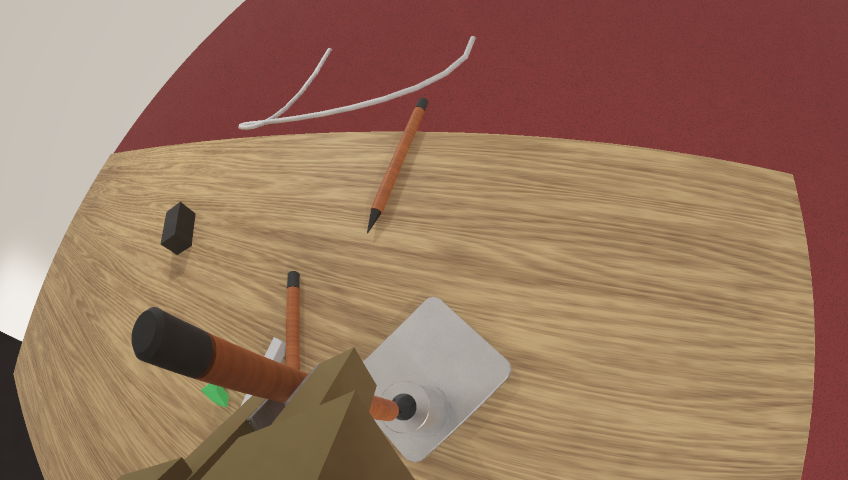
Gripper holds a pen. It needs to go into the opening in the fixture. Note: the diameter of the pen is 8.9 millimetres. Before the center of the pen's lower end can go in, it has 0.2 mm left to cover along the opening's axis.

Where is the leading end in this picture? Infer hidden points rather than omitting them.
[401, 413]
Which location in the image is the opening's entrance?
[403, 406]
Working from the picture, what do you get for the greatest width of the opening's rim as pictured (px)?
27 px
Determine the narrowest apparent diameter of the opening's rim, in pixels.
26 px
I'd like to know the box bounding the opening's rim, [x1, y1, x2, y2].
[390, 393, 416, 420]
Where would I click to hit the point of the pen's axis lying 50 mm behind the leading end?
[353, 402]
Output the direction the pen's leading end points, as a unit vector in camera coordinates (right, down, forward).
[0.25, 0.49, 0.84]
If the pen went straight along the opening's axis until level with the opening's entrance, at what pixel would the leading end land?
[401, 413]
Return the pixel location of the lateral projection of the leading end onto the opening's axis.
[403, 406]
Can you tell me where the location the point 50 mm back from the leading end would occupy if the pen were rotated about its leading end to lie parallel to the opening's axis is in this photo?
[345, 403]
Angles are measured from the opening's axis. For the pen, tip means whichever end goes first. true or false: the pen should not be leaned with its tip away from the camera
true
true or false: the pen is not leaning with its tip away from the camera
false
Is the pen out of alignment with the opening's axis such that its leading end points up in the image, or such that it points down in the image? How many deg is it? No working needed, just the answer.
Down, 0.8°
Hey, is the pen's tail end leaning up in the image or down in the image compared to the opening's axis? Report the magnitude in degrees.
Up, 0.8°
